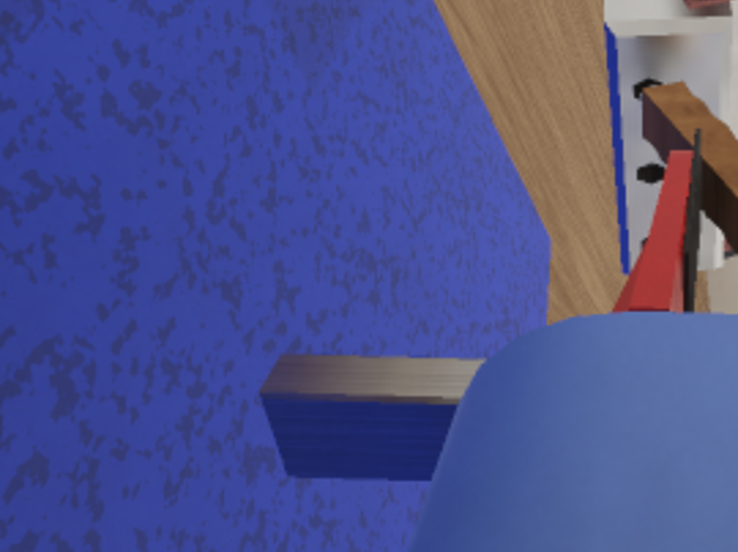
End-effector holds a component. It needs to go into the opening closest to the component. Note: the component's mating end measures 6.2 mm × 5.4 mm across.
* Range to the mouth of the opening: 17.3 cm

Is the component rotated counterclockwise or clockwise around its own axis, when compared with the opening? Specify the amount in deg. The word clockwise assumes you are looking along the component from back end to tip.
Can't tell exactly from this view: somewhere between 12° clockwise and 15° counterclockwise. I'd look again from closer, or from another side.

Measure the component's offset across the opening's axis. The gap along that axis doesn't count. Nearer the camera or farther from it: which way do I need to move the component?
Farther from it.

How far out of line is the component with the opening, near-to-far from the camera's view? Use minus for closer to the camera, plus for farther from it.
-1.6 mm
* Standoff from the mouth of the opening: 3.9 mm
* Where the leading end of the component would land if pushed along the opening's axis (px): (652,84)
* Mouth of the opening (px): (648,90)
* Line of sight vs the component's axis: 34°
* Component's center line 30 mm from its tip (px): (721,174)

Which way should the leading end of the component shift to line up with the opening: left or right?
Left

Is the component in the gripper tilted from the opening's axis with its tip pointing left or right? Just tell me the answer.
Left

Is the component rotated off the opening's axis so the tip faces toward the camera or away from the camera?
Away
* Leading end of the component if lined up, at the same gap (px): (649,104)
